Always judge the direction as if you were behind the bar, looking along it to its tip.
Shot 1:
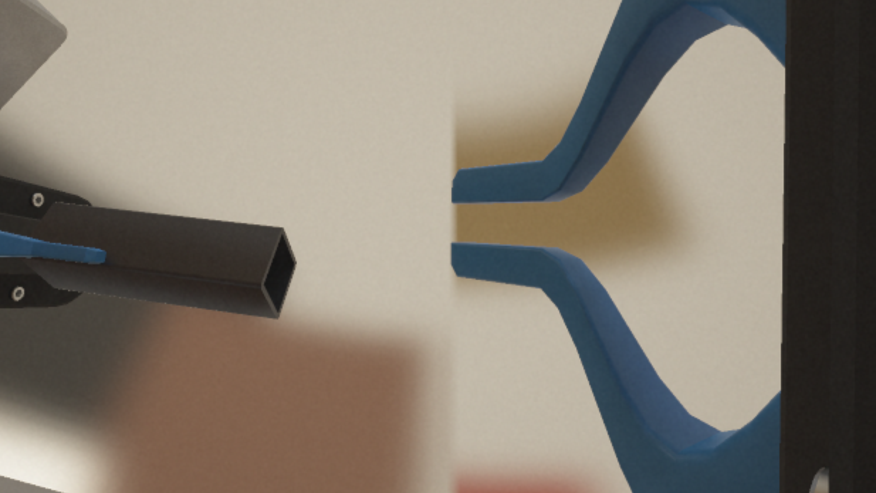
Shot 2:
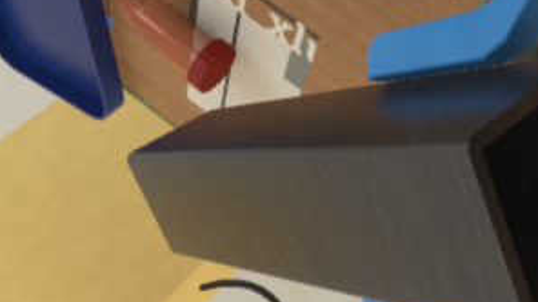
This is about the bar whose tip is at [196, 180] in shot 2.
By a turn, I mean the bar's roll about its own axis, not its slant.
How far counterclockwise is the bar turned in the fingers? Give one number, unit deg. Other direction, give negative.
28.8

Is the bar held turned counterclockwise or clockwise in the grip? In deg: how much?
28.8° counterclockwise
